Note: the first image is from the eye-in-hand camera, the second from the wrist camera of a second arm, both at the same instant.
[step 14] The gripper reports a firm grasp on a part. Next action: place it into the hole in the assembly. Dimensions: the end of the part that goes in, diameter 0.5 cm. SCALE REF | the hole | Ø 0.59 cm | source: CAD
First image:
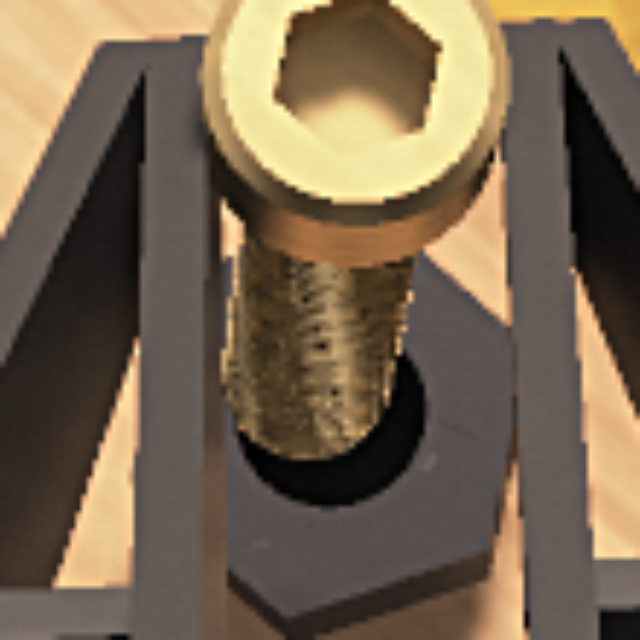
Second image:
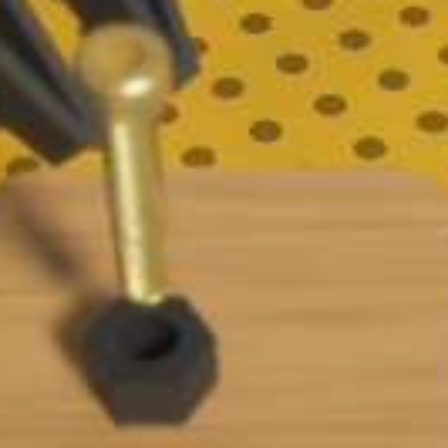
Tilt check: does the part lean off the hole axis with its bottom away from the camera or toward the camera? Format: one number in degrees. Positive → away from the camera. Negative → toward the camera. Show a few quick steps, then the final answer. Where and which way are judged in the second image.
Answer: Bottom at [146, 282]
30 mm back along its center line: [121, 63]
If it were straight, that would be at [121, 34]
The difference has a component of 27.3 px toward the camera
At about 7.88 px/mm, that's 27.3 / 7.88 = 3.5 mm
Its back end leans asin(3.5 / 30) = 7° that way, so its bottom points away from the camera
Answer: +7

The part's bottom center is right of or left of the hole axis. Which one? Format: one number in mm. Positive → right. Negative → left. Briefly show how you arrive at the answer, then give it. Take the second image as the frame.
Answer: Bottom at [146, 282], hole at [148, 338]
Gap along the axis ≈ 7.2 mm
Pushed straight in, it lands at [151, 334]
Its miss has a component of 3.1 px right
Scale that way ≈ 10.69 px/mm
Offset = 3.1 / 10.69 = 0.3 mm
Answer: +0.3
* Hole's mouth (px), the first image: [330, 411]
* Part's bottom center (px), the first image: [306, 381]
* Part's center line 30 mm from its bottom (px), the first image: [355, 84]
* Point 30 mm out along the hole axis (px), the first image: [297, 232]
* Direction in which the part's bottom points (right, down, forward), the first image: [-0.12, 0.37, 0.92]
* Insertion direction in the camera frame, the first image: [-0.05, 0.28, 0.96]
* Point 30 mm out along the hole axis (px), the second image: [124, 103]
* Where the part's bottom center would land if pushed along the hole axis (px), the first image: [313, 419]
